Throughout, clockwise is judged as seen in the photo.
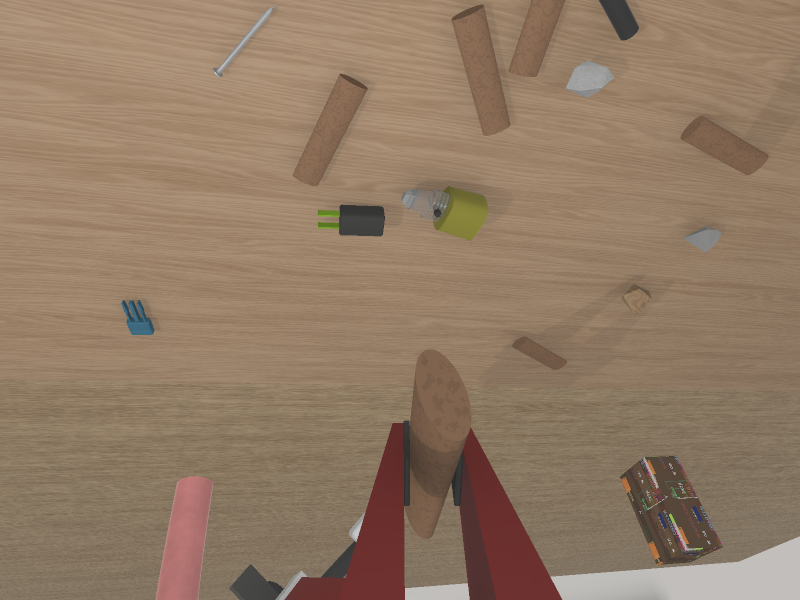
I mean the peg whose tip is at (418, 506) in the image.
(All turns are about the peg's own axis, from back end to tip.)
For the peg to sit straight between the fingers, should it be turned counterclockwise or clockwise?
Clockwise

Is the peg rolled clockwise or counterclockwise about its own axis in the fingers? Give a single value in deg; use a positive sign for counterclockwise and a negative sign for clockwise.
15
